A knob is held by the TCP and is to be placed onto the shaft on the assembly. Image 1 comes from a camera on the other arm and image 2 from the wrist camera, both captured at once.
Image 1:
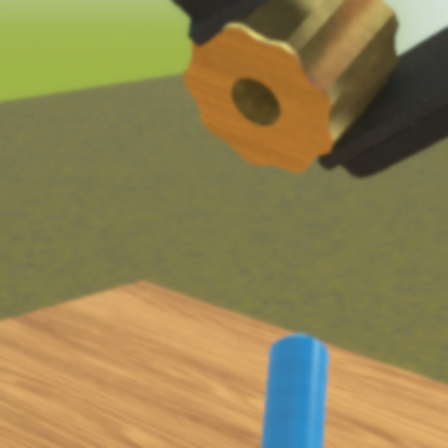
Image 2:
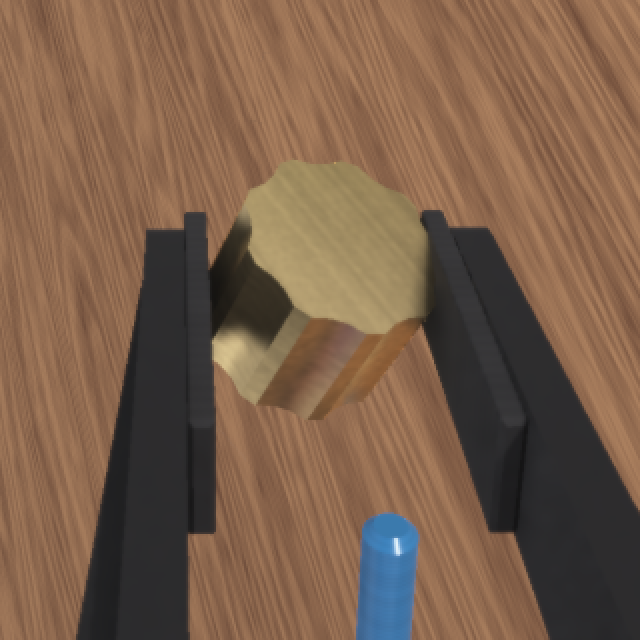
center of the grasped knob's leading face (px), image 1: (255, 102)
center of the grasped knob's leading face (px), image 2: (288, 331)
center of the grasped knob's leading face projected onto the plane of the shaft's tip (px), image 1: (235, 278)
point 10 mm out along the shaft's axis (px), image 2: (395, 455)
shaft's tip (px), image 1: (299, 345)
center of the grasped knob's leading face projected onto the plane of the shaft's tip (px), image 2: (282, 534)
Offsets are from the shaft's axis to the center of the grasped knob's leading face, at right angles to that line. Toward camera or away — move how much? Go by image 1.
10.2 mm away from the camera.
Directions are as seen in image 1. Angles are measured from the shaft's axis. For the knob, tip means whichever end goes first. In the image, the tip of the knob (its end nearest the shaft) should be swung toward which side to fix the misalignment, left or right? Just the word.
right
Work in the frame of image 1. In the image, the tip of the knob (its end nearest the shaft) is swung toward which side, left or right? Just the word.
left
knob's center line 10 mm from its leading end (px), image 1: (299, 53)
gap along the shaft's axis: 27.6 mm
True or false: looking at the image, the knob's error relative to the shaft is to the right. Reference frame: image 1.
False
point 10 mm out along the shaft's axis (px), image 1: (304, 278)
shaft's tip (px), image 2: (390, 525)
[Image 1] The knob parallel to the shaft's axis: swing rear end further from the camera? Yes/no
yes
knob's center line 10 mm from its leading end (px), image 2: (321, 277)
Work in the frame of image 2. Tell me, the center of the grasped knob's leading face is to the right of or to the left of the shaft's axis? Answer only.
left
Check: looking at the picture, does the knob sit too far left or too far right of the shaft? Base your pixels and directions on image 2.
Too far left
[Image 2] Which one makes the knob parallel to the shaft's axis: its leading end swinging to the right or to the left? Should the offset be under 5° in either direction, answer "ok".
right
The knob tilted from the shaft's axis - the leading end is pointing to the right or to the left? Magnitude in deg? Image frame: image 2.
left, 20°
